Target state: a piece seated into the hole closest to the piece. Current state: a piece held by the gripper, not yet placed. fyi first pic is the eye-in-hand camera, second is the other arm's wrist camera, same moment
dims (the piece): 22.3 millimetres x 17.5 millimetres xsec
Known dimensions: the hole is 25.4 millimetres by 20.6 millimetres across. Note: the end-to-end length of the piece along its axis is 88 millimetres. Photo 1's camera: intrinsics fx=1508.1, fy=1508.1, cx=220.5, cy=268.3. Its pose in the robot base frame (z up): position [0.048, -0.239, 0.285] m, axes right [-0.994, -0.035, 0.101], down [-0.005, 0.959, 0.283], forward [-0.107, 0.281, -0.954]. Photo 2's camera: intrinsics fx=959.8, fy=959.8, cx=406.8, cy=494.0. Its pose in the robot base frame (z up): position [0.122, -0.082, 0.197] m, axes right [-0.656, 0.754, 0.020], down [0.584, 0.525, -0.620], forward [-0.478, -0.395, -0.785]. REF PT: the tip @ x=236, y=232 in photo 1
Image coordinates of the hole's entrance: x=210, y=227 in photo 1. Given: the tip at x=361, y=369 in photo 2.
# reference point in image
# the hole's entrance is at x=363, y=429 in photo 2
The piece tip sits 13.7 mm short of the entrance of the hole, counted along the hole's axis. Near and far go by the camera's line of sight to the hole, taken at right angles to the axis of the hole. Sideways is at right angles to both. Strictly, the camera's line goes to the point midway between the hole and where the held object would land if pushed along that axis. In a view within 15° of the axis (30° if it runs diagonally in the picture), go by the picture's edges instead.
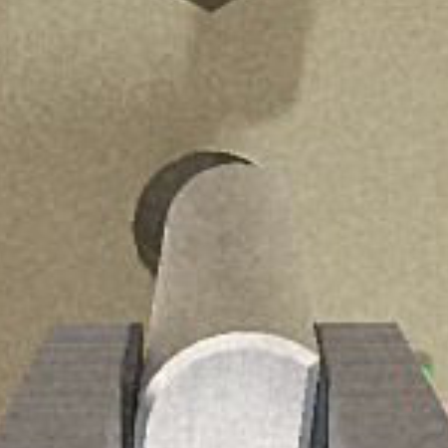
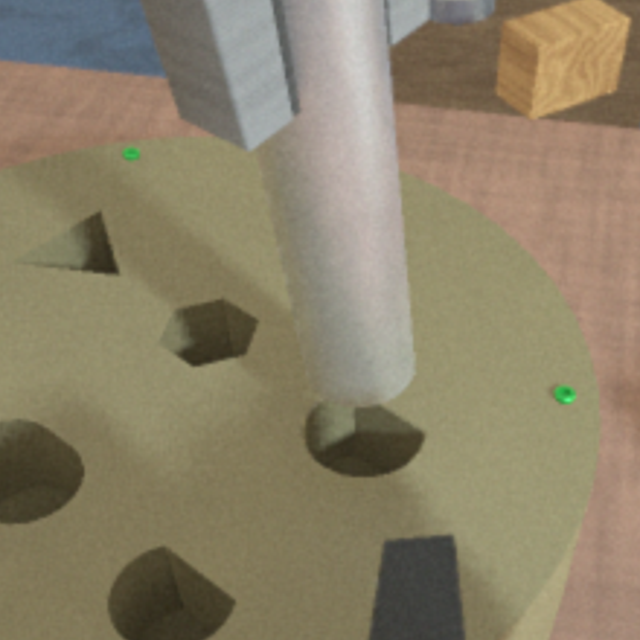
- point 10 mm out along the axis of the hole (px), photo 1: x=216, y=243
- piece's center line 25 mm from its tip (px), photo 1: x=238, y=274
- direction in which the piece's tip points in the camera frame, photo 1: [0.00, -0.26, 0.97]
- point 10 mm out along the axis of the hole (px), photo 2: x=363, y=396
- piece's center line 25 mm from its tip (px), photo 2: x=347, y=275
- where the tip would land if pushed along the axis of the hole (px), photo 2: x=362, y=415
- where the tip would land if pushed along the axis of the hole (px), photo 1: x=227, y=210

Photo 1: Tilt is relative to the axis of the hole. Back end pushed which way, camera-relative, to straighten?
Away from the camera.

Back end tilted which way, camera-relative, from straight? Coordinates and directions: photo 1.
Toward the camera.

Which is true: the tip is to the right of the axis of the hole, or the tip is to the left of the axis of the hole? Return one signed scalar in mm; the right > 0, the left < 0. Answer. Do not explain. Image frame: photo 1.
+3.6

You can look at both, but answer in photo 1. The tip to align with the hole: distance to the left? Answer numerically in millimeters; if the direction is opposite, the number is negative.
+3.6

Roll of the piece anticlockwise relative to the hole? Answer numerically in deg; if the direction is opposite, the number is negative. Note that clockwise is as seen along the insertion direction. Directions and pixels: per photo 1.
-6

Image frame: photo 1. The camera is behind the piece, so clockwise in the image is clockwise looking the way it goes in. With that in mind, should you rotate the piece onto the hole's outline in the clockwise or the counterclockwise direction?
Rotate it in the counterclockwise direction.

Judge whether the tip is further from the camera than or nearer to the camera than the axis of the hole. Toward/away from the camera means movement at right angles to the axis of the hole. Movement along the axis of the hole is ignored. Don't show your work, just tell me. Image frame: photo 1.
nearer

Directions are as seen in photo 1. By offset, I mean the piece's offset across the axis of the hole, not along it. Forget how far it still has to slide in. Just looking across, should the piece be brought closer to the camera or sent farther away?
farther away

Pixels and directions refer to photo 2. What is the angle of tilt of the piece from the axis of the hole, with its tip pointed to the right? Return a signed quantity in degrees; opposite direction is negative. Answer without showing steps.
+5
